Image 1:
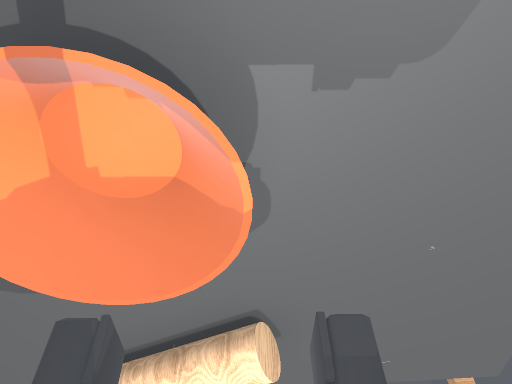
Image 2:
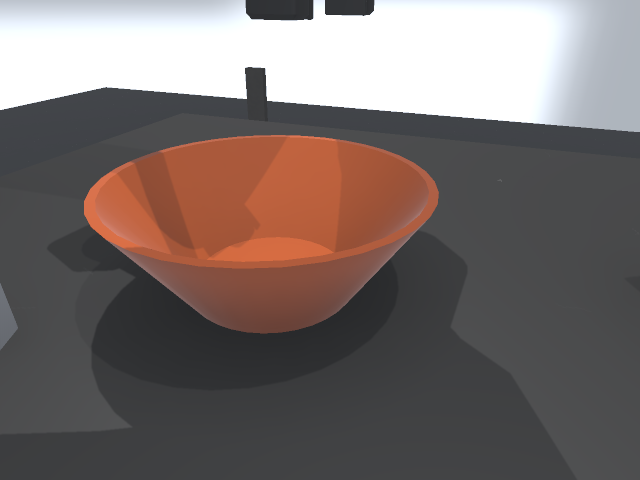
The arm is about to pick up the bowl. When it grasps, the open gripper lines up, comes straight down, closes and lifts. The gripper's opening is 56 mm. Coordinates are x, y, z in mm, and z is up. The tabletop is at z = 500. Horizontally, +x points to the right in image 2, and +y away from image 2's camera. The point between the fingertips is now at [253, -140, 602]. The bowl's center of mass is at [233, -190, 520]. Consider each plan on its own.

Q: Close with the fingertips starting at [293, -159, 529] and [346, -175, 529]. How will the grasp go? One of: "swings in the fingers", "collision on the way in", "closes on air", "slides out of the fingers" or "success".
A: collision on the way in

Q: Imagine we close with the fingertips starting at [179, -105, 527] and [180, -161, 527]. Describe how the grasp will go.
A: A finger hits the bowl on the way in.

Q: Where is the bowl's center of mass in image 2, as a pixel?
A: [270, 239]
